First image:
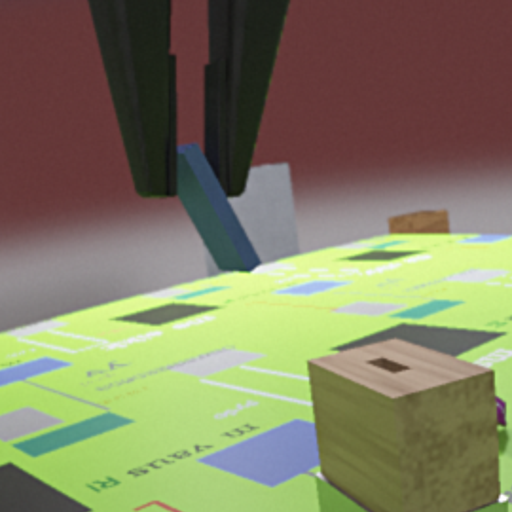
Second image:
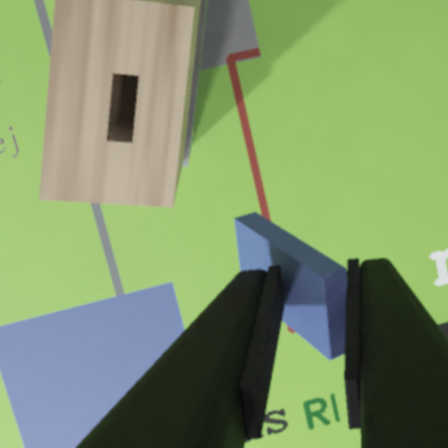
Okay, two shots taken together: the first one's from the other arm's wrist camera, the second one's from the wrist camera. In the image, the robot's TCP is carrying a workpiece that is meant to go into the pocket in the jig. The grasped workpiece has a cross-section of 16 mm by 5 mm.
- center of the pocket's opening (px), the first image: (387,365)
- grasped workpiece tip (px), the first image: (240,267)
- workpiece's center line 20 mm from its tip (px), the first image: (207,207)
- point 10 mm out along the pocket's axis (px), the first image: (384,330)
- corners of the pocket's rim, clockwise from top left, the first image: (364,361), (382,357), (412,368), (394,373)
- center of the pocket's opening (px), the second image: (122,108)
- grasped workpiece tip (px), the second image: (248,249)
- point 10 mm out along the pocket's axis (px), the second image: (116,118)
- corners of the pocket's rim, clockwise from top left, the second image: (112,73), (139,75), (132,143), (106,141)
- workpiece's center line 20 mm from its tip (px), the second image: (290,279)
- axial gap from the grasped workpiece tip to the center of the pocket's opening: 31.9 mm
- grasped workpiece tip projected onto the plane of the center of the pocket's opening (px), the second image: (246,197)
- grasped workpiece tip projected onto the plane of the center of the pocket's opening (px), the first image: (256,375)

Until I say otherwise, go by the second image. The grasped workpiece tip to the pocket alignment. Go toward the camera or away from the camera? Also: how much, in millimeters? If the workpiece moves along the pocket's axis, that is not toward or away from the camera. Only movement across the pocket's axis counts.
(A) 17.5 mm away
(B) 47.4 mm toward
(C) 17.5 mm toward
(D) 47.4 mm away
C

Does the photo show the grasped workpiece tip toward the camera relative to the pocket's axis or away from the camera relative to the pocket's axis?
away

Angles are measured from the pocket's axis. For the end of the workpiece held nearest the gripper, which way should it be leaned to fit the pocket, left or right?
left

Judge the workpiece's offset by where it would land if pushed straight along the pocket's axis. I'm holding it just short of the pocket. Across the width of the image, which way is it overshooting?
To the right.

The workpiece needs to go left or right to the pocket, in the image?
Left

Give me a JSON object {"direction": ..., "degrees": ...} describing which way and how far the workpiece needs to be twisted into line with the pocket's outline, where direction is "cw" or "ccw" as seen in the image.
{"direction": "cw", "degrees": 12}

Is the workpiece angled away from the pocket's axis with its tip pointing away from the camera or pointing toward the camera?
away

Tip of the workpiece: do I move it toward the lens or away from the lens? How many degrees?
Toward the lens, 9°

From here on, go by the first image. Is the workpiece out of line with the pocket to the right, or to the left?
left

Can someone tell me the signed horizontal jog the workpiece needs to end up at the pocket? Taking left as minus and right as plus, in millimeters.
+37.7 mm

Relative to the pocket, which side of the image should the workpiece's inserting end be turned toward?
Left

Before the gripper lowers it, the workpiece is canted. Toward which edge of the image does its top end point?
Left

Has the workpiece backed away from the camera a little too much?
Yes
